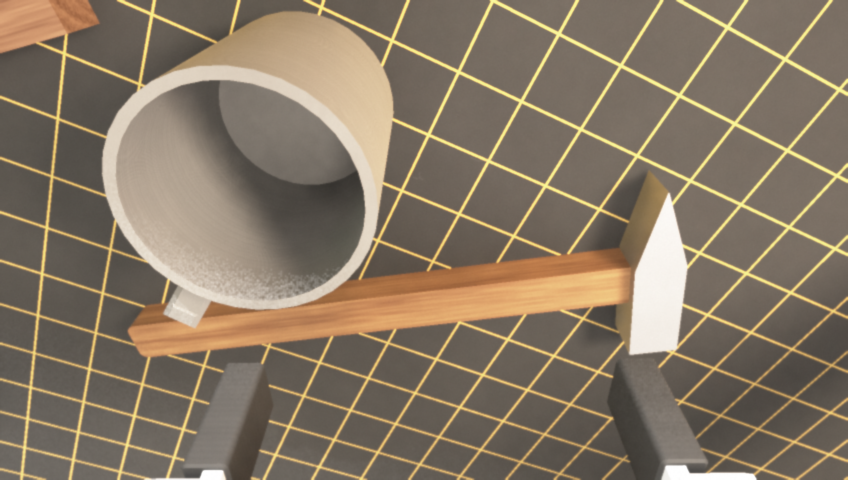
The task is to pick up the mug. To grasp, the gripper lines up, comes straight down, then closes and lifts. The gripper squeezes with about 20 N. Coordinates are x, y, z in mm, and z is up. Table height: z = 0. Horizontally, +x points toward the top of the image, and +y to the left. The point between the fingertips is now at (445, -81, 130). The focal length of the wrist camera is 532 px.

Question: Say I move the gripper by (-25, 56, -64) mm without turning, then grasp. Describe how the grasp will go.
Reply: It's held firmly, and lifts cleanly.

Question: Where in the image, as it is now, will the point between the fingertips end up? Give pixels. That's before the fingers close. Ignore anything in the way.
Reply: (283, 304)

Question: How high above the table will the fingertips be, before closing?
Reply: 66 mm
